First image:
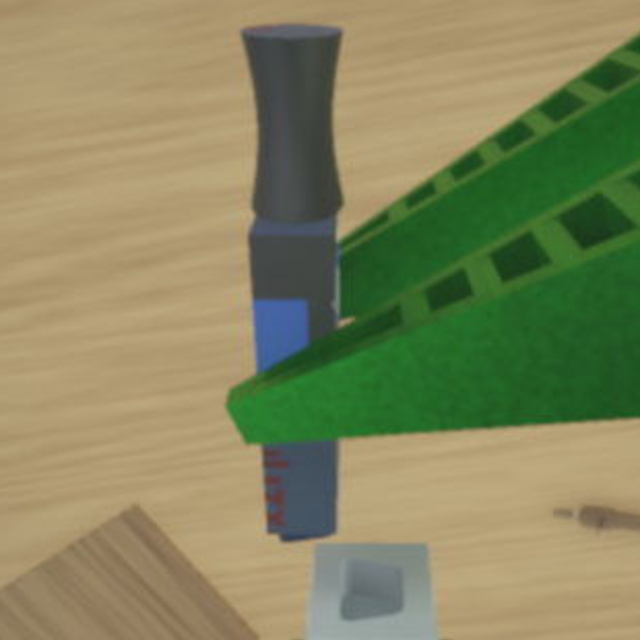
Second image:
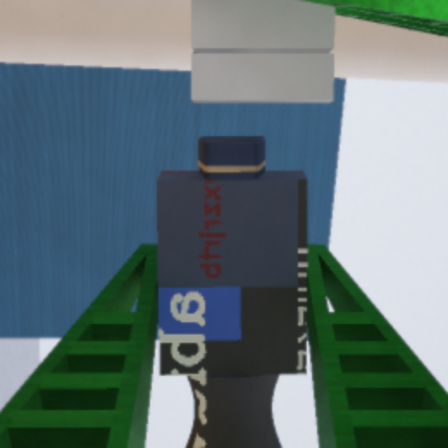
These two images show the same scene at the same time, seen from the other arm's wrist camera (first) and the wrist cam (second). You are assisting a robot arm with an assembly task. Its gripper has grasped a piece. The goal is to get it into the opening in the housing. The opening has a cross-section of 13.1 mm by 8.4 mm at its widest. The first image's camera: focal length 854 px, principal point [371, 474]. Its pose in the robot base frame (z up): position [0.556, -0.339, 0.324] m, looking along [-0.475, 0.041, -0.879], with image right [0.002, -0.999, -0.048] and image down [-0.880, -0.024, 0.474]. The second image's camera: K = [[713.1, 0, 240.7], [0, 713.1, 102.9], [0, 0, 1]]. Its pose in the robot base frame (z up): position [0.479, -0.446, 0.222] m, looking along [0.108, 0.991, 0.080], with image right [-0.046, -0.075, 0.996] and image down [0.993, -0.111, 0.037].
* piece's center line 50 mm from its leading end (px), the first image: [294, 96]
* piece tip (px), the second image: [231, 139]
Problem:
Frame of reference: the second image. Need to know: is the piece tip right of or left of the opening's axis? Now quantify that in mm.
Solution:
left, 4.5 mm
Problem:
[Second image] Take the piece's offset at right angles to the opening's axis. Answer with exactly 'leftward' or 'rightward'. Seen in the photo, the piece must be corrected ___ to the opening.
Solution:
rightward
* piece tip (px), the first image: [308, 518]
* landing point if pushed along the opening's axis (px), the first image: [310, 568]
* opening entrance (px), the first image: [371, 588]
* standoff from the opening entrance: 8.0 mm
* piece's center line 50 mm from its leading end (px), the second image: [233, 419]
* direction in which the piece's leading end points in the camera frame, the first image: [-0.01, 0.86, 0.52]
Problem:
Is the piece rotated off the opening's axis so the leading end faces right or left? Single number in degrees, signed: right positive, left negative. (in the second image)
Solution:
0
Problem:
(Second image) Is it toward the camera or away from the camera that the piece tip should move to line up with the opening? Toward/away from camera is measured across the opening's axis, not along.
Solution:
toward
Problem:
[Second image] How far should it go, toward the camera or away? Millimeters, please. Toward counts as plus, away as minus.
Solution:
+7.9 mm
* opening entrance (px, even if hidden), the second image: [259, 97]
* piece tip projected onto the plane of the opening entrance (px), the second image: [232, 92]
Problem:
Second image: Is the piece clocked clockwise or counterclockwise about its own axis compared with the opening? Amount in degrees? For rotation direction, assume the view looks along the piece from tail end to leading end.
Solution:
counterclockwise, 1°
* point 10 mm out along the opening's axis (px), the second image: [259, 159]
